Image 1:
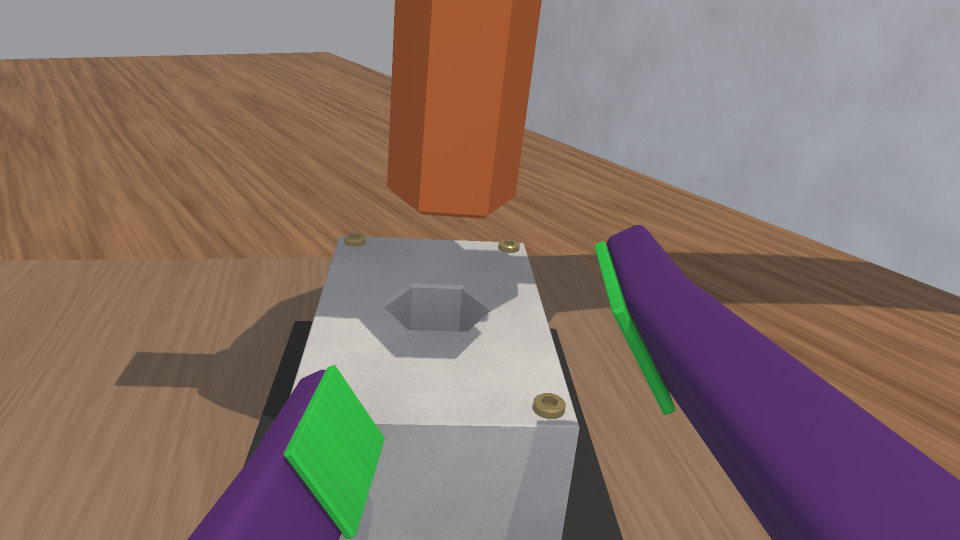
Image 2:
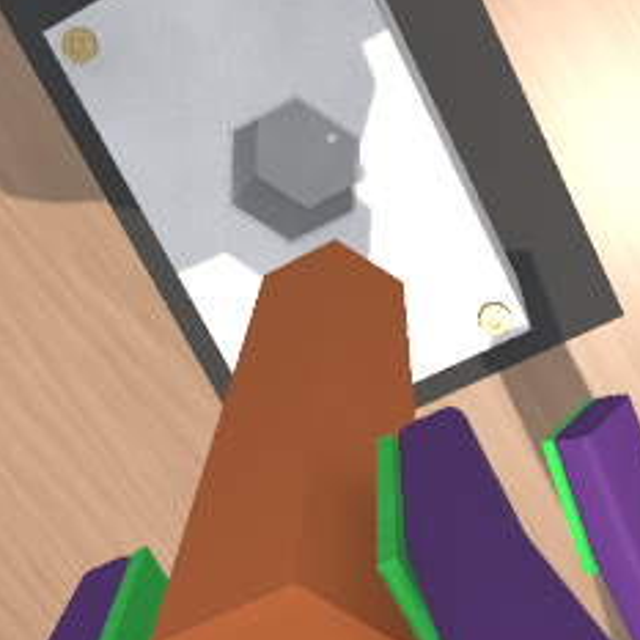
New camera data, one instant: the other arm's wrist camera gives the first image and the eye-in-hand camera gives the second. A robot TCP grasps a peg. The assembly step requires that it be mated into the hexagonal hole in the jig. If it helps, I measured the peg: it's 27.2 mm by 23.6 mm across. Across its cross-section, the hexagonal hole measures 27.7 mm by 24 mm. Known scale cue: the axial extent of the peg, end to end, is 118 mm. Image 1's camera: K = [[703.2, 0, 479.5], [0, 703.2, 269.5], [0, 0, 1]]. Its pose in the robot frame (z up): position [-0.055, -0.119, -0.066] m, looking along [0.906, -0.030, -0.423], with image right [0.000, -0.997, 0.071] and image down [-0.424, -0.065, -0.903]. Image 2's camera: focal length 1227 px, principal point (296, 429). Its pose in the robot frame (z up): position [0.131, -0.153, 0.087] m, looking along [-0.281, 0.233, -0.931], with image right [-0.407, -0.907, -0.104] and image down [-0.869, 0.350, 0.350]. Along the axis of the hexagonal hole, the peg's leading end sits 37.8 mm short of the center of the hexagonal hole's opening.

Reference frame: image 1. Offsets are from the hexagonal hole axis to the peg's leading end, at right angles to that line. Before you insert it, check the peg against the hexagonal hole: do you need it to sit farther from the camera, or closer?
Farther

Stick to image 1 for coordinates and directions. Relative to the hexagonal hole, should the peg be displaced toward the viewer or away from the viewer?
Away from the viewer
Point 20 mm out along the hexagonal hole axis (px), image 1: (441, 235)
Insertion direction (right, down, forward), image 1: [-0.07, 0.90, 0.42]
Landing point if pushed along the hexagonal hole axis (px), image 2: (346, 265)
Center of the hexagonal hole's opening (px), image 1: (437, 306)
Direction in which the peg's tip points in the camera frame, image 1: [-0.10, 0.88, 0.46]
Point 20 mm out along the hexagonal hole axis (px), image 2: (280, 189)

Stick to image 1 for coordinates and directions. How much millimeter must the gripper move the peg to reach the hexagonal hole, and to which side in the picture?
2 mm to the left
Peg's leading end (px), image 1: (451, 196)

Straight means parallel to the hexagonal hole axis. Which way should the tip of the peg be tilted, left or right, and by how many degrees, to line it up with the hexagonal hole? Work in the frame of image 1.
Right, 1.6 degrees

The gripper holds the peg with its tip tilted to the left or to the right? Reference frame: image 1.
The tip is tilted to the left.

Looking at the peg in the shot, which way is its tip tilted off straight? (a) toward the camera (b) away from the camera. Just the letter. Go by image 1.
b

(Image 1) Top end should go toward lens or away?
away
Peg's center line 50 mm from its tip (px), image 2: (320, 425)
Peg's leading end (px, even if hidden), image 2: (331, 315)
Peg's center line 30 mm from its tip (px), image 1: (464, 51)
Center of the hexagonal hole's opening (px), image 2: (292, 172)
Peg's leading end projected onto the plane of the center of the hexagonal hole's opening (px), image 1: (442, 348)

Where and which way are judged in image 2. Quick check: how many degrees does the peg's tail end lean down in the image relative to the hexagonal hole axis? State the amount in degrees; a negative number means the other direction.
+1.8

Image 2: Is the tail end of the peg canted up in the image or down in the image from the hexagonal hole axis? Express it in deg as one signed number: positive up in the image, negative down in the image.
-1.8
